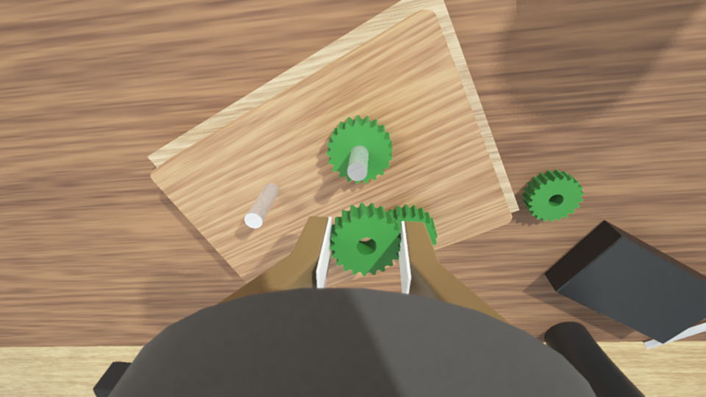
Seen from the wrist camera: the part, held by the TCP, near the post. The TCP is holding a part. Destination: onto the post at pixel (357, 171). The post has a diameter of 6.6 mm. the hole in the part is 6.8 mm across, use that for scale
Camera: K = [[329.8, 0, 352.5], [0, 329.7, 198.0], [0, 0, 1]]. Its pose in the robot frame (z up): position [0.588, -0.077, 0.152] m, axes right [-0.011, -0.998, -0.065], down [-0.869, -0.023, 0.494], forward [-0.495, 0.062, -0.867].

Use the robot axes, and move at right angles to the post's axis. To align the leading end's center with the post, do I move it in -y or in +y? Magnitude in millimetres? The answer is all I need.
+y, 2.6 mm
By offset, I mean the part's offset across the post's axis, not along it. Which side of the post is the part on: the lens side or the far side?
the far side
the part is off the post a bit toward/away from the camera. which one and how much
away, 23.2 mm
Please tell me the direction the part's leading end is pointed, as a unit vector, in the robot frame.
[-0.08, 0.12, -0.99]
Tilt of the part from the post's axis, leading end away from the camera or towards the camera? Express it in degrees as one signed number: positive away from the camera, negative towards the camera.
5
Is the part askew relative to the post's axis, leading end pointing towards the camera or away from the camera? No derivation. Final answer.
Away
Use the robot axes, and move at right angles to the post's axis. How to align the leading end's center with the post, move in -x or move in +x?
+x
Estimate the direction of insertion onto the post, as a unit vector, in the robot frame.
[0.00, 0.00, -1.00]
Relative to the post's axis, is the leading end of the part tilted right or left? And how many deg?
Left, 6 degrees
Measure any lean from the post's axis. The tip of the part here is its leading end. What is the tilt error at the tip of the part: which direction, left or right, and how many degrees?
Left, 6°
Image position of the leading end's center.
(364, 233)
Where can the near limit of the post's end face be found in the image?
(357, 162)
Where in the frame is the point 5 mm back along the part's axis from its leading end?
(365, 240)
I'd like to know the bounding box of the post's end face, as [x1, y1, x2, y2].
[347, 162, 367, 180]
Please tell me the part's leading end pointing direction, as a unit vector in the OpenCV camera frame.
[-0.05, -0.42, 0.91]
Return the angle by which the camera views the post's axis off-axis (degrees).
25 degrees
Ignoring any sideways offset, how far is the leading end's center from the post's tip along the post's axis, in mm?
1.9 mm
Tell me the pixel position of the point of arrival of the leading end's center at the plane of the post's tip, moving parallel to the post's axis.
(364, 230)
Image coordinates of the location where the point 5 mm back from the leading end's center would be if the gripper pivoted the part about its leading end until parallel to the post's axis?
(364, 241)
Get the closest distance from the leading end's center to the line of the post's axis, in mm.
23.6 mm
